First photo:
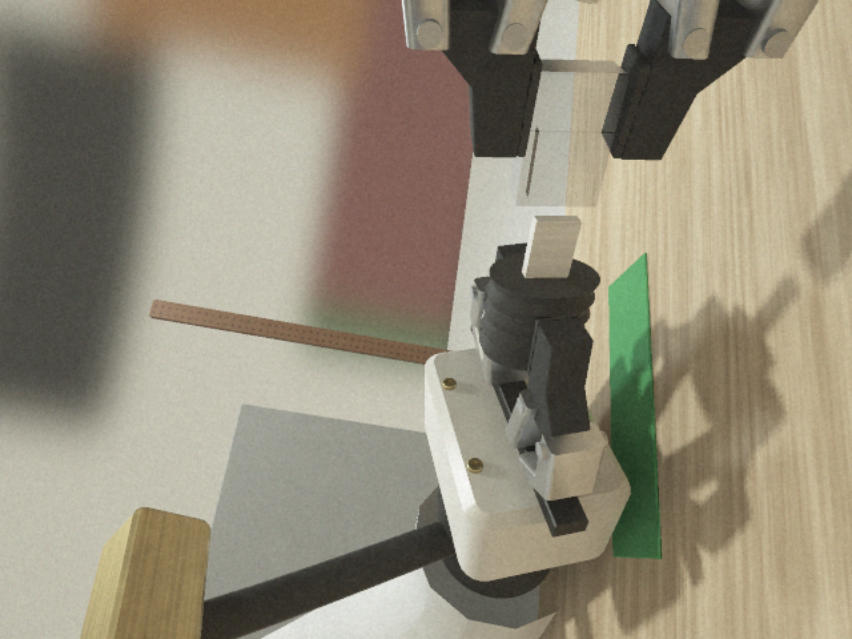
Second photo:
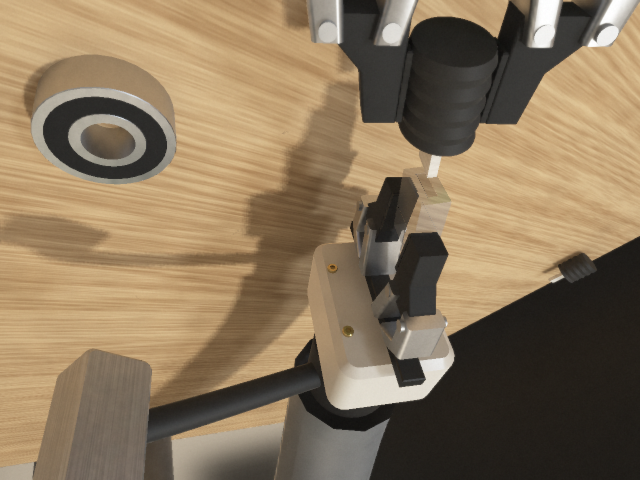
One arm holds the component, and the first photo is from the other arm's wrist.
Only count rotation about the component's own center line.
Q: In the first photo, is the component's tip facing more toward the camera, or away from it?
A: Toward

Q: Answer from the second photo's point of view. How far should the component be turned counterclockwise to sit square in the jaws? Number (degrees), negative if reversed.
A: -4

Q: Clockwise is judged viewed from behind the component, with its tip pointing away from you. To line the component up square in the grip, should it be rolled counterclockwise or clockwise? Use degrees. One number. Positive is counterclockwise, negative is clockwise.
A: -4

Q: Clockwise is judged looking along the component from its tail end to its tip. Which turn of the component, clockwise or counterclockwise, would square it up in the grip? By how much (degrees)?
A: 4 degrees clockwise
